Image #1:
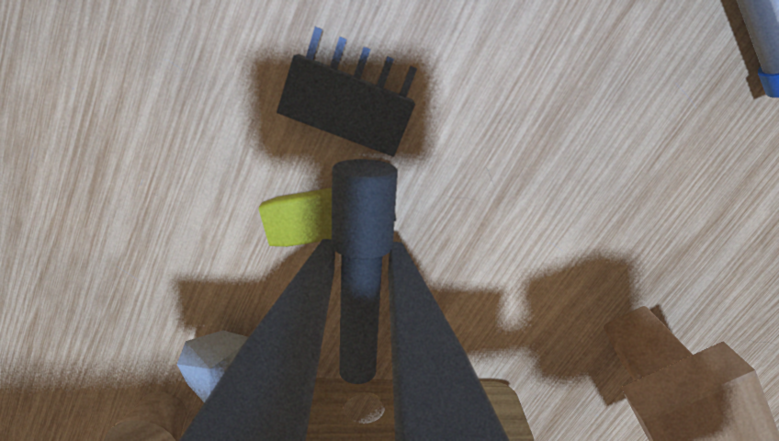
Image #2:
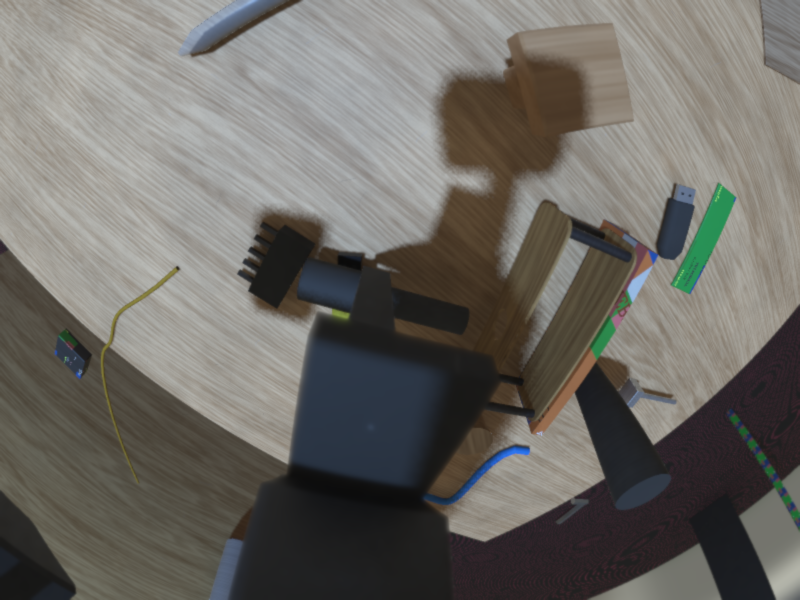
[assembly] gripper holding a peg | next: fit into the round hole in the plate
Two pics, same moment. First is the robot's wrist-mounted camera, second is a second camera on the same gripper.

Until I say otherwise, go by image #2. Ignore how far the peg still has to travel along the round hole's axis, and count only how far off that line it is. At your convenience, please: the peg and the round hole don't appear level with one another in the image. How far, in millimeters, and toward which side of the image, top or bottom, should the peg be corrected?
Toward the top, 3.1 mm
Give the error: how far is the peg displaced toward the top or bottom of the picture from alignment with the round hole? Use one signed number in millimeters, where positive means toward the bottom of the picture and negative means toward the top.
+3.1 mm
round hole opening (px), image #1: (364, 407)
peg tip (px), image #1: (357, 371)
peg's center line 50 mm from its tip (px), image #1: (361, 253)
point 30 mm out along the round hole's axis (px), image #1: (366, 345)
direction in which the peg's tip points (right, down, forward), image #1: [-0.06, 0.92, 0.39]
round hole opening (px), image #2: (499, 324)
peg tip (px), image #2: (463, 321)
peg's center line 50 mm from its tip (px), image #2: (364, 294)
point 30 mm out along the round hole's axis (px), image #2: (444, 309)
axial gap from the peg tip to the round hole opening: 0.0187 m
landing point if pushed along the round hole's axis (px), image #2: (497, 330)
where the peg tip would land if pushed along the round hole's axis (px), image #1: (356, 409)
